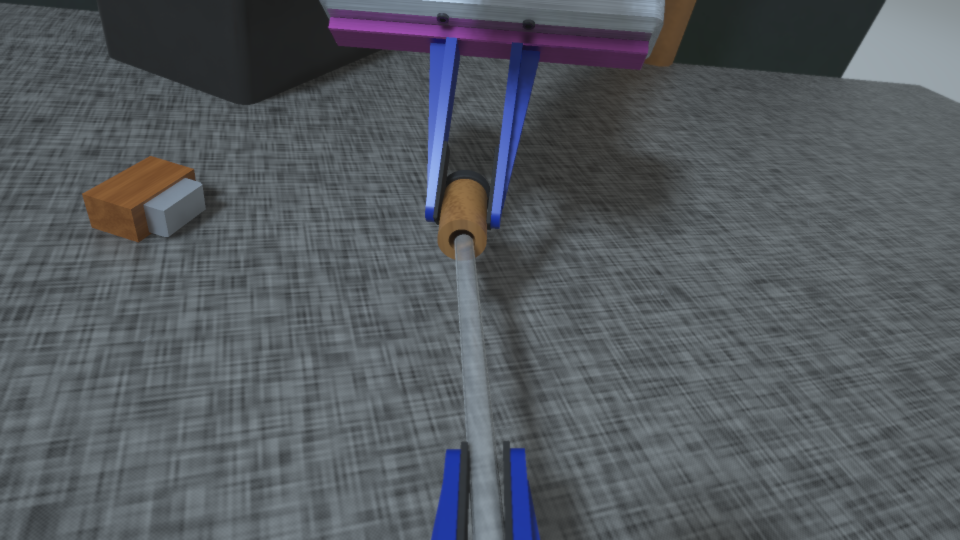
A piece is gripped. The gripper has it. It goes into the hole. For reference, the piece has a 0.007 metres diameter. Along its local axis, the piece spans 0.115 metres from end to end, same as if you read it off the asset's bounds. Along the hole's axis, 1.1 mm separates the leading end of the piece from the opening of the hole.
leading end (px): (463, 242)
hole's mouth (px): (462, 240)
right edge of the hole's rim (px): (475, 241)
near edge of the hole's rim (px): (462, 229)
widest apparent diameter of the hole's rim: 27 px
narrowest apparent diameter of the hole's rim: 22 px
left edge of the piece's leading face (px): (454, 242)
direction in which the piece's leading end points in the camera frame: [-0.07, -0.60, 0.80]
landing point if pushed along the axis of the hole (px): (463, 240)
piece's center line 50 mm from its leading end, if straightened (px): (457, 337)
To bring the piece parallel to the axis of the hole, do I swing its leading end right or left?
right
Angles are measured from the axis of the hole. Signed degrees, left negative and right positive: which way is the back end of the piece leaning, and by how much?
+5°
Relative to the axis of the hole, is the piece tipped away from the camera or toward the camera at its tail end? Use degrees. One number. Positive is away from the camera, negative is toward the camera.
0
